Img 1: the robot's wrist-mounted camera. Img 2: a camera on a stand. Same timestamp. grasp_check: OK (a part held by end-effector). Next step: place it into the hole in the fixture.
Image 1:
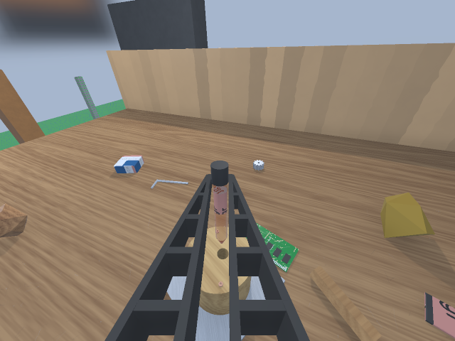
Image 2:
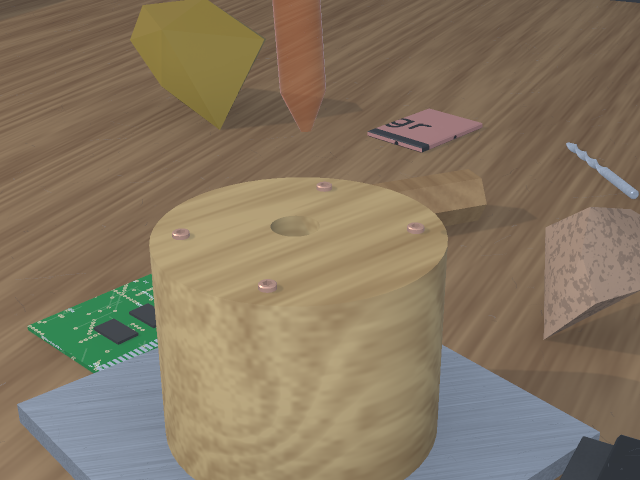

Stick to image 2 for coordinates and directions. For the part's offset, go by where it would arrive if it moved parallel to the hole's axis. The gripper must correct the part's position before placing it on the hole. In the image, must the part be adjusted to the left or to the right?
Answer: To the left
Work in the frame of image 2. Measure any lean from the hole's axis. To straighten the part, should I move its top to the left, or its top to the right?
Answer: Top to the right
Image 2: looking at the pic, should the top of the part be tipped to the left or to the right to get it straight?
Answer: right
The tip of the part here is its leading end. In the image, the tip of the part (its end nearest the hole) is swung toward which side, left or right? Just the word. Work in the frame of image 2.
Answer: right
